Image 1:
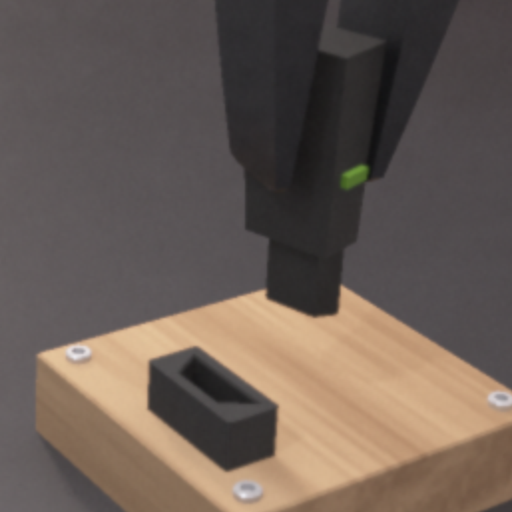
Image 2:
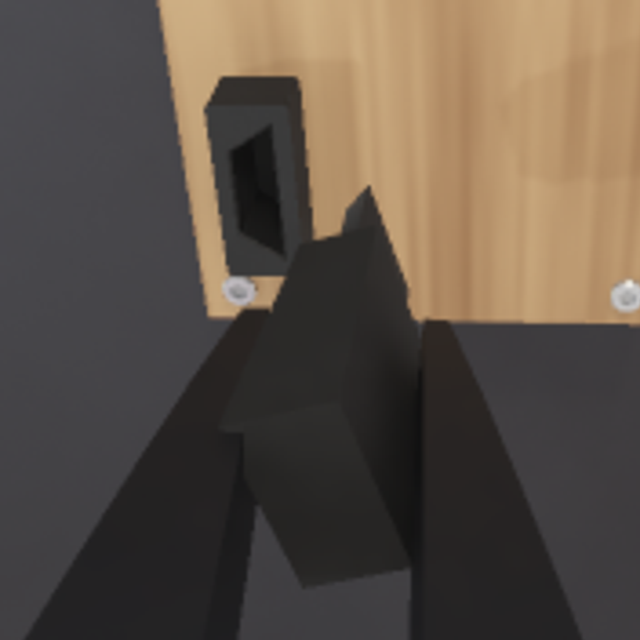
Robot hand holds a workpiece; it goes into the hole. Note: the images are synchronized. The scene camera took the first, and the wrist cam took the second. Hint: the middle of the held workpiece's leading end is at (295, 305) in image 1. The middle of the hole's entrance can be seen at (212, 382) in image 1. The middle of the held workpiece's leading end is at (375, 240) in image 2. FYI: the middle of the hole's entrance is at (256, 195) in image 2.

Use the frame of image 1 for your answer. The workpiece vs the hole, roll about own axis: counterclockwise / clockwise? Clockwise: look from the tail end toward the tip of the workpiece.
counterclockwise
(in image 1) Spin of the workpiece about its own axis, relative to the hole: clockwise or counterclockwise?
counterclockwise
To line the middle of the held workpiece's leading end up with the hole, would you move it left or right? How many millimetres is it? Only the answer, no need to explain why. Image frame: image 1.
13.1 mm left
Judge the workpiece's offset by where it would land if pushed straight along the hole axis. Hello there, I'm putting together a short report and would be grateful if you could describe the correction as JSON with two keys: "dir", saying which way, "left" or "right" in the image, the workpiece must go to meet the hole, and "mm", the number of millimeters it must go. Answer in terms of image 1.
{"dir": "left", "mm": 13.1}
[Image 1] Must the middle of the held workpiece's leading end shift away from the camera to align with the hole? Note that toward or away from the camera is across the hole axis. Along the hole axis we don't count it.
no
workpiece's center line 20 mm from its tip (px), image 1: (303, 195)
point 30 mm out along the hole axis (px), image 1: (220, 216)
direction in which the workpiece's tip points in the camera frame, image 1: [-0.04, 0.91, 0.41]
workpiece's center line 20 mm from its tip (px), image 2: (356, 332)
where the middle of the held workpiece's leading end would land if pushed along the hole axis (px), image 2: (384, 200)
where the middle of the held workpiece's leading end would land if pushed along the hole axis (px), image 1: (291, 359)
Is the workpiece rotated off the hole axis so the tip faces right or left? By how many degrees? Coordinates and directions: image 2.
0°
